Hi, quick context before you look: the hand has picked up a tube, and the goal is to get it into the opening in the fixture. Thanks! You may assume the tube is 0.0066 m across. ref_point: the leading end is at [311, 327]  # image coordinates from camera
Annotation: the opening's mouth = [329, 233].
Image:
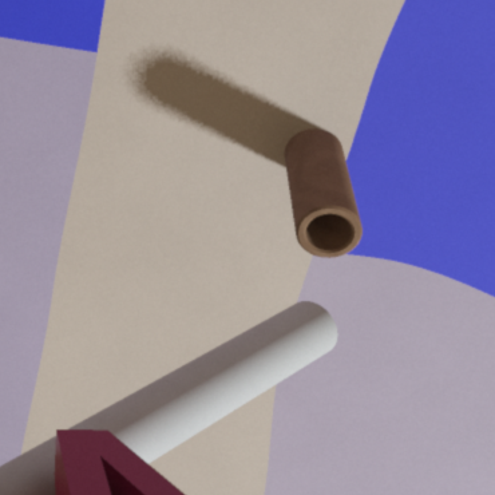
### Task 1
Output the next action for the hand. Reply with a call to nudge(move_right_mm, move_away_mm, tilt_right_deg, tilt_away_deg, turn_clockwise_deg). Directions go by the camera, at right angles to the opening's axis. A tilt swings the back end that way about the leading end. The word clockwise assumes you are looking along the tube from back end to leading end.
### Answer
nudge(4.3, 18.1, 34, 20, 0)

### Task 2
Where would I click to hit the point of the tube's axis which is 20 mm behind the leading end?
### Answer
[209, 387]

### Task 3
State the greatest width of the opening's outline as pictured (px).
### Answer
47

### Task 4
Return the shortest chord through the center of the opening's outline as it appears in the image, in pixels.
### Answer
36

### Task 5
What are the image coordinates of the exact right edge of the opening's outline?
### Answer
[352, 230]

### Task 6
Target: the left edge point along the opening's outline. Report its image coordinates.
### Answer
[306, 236]

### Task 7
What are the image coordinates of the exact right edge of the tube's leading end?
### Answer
[337, 329]

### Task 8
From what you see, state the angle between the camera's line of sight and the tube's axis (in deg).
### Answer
39

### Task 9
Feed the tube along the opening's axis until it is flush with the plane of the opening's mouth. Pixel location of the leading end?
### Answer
[284, 142]
